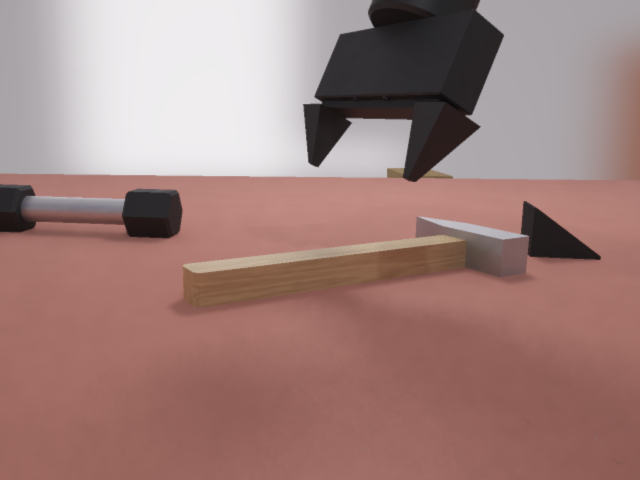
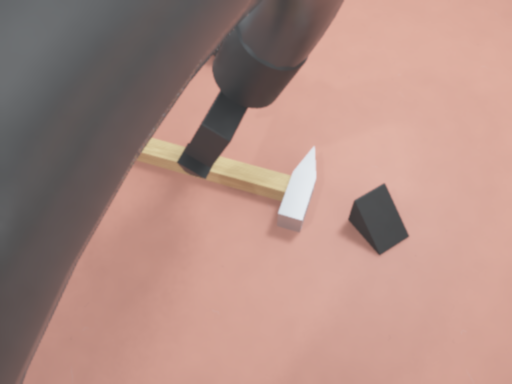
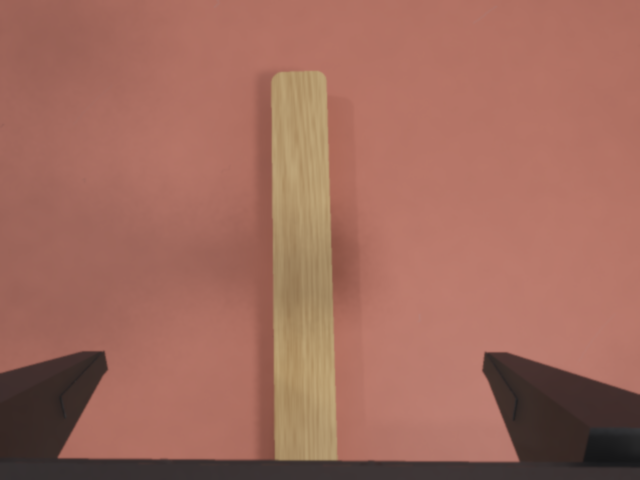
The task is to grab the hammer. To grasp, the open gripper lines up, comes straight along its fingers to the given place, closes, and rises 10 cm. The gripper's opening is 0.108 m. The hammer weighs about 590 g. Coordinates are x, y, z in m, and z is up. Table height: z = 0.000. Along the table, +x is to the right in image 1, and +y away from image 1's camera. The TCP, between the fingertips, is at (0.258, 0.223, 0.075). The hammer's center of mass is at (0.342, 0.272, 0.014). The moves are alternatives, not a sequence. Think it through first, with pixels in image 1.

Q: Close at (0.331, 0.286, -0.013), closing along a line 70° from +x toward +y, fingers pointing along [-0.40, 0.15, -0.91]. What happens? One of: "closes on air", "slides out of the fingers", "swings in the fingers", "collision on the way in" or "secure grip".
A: Open fingertips: (424, 293) and (448, 262)
Their height above the table: -0.013 m
Way in: a finger hits the table at (438, 278).
Answer: collision on the way in

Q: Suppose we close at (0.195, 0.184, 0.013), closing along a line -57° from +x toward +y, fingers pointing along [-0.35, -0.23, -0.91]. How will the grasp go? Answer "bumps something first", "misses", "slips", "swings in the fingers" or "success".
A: Open fingertips: (221, 256) and (301, 294)
Their height above the table: 0.013 m
Way in: clear.
The fingers overlap it by 0.010 m from their tips.
Width at the pads: 0.024 m
Once gripped, the pads press on it head-on.
Weight: about 590 g
Center of mass: (457, 247)
That's more twist than the pads can resist.
Answer: swings in the fingers

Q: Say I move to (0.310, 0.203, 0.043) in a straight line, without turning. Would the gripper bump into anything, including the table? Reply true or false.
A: Path of the gripper's tip: (355, 171) to (434, 225)
Height above the table: 0.075 m to 0.043 m
Nothing is in the way.
Answer: false
